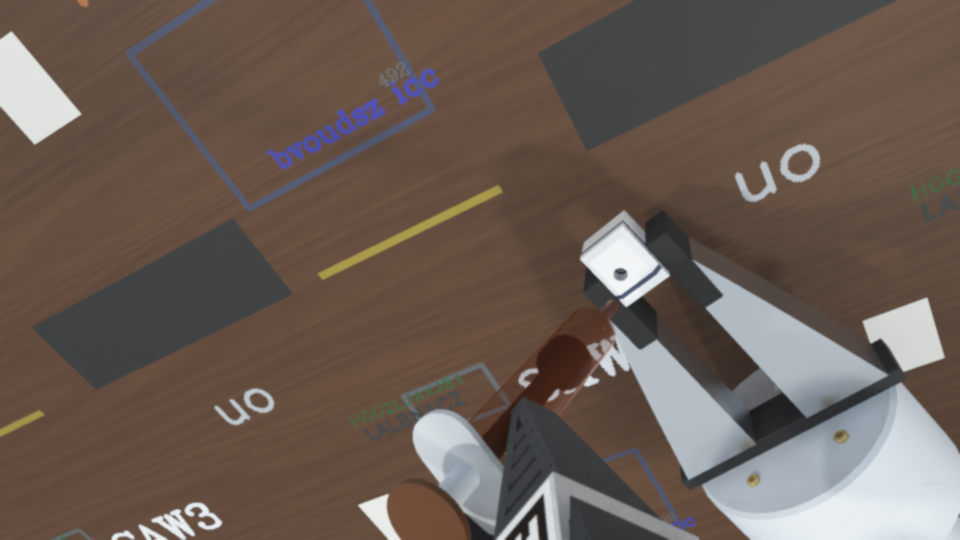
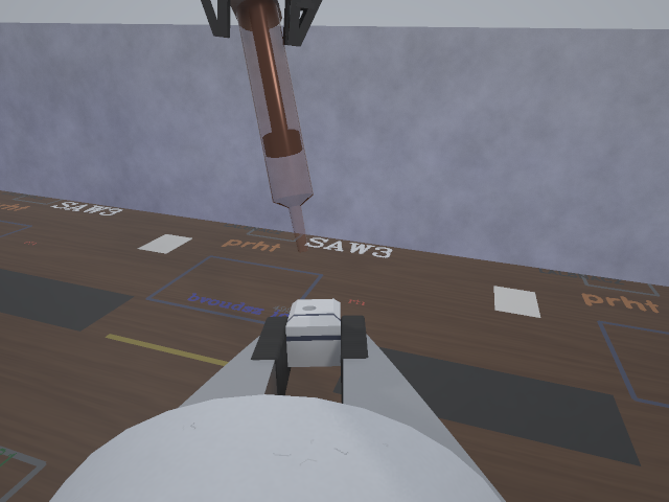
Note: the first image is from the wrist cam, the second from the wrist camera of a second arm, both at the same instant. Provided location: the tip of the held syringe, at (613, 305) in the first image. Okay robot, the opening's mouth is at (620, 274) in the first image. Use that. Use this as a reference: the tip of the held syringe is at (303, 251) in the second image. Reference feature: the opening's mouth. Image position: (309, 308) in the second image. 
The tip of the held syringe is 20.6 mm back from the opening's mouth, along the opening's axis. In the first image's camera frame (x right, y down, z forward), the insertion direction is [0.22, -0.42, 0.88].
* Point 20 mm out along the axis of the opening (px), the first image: (617, 303)
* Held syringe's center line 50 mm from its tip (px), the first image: (544, 385)
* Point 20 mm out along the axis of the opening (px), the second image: (306, 253)
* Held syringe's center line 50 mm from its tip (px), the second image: (276, 110)
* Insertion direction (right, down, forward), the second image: [0.03, 0.97, 0.22]
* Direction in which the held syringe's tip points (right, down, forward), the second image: [0.19, 0.98, -0.01]
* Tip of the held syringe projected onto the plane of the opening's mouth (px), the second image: (305, 307)
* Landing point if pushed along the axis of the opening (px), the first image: (616, 275)

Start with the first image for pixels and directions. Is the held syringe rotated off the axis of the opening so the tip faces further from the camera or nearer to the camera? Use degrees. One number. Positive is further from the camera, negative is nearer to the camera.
1.9

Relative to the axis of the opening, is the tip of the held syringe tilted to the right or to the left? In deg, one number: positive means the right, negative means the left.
16.1

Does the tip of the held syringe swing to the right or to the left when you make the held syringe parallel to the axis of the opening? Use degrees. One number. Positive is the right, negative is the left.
-16.1
